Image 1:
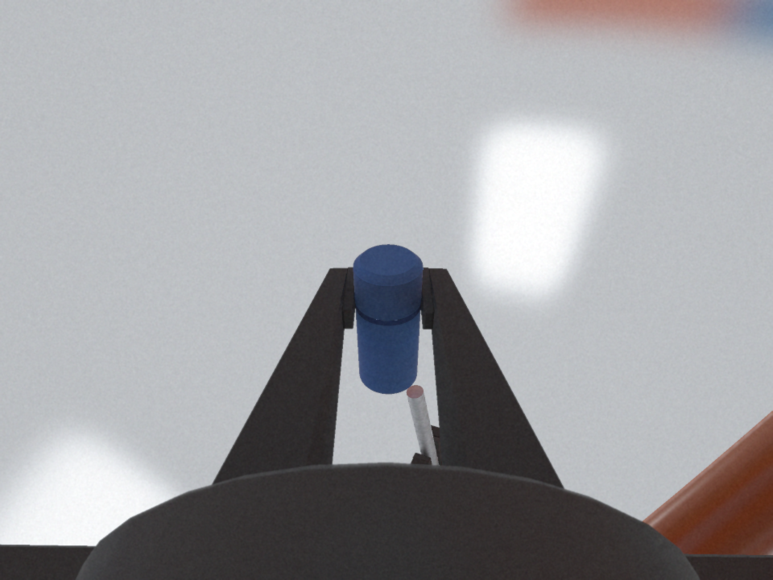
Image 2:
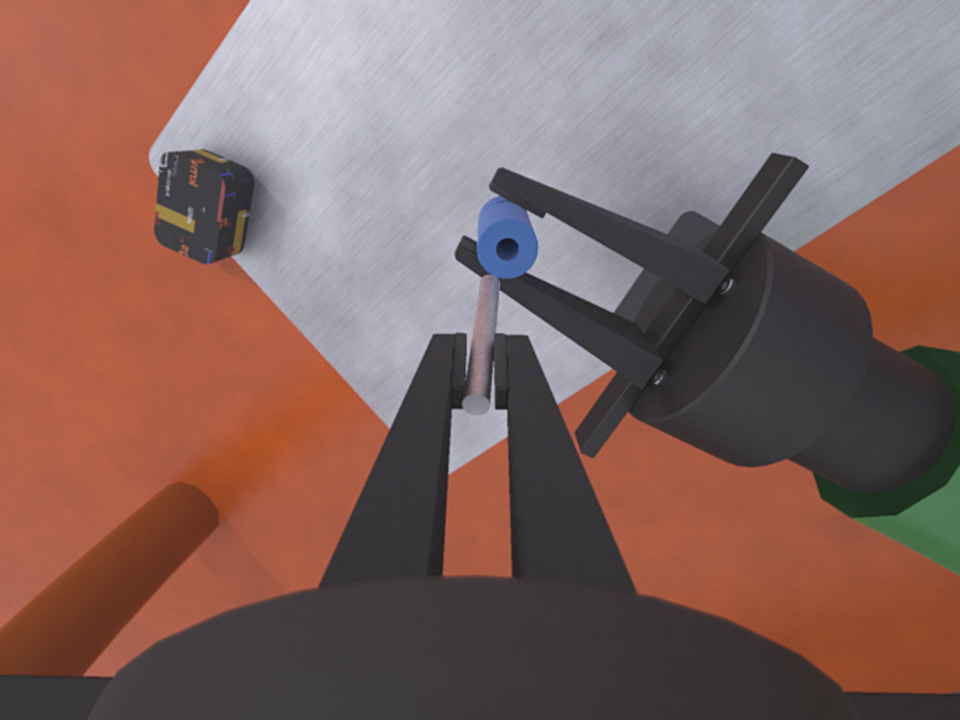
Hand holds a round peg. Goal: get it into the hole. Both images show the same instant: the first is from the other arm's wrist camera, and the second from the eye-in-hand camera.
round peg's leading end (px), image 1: (414, 391)
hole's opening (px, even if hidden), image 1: (388, 372)
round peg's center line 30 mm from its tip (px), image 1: (428, 453)
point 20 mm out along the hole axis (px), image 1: (388, 417)
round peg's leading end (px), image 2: (489, 283)
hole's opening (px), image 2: (507, 249)
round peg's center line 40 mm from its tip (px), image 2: (478, 381)
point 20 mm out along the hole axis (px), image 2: (511, 271)
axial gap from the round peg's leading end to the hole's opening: 9.4 mm
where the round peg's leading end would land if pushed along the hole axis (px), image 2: (489, 273)
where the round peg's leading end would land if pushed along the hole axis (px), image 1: (416, 369)

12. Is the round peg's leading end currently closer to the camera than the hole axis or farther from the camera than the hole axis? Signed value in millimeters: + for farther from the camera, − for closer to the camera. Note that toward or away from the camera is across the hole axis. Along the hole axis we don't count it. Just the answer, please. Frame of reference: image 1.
1.5

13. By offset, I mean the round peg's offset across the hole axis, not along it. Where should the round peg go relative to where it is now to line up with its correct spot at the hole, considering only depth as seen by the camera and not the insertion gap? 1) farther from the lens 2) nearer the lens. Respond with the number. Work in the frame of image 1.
2

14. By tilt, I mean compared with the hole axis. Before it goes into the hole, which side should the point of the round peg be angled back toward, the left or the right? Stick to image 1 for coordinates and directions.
It should be angled back toward the right.

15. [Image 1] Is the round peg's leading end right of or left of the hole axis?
right

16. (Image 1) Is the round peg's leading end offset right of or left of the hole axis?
right
